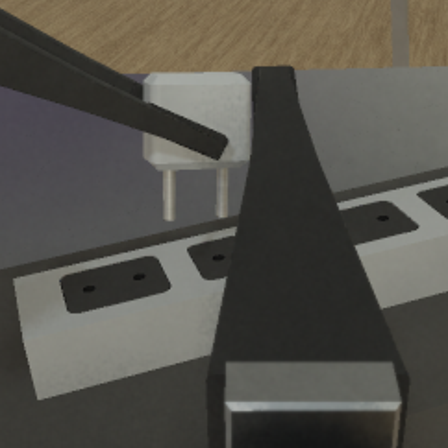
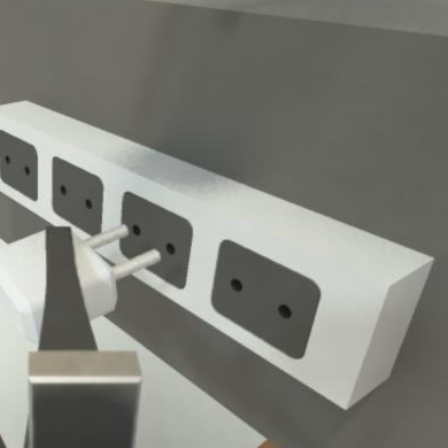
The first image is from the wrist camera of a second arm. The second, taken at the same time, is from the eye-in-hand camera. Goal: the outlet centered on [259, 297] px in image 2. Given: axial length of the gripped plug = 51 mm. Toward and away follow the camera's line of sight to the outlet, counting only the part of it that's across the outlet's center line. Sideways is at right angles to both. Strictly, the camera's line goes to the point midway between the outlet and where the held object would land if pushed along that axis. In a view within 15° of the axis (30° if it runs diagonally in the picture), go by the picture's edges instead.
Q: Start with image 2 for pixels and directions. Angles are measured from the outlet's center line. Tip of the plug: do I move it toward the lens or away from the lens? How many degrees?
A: Away from the lens, 14.4°
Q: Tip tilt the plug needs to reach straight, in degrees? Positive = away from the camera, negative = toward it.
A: +14.4°
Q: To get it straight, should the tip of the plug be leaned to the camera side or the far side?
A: Lean it 14.4° to the far side.
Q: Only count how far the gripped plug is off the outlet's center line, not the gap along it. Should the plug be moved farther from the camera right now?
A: No
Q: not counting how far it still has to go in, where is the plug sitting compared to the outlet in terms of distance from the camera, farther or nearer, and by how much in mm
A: farther, 11 mm
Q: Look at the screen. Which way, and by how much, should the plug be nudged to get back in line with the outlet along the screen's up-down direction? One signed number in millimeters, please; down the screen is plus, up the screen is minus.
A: +33 mm
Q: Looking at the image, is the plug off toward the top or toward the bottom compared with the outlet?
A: It's off toward the top of the image.
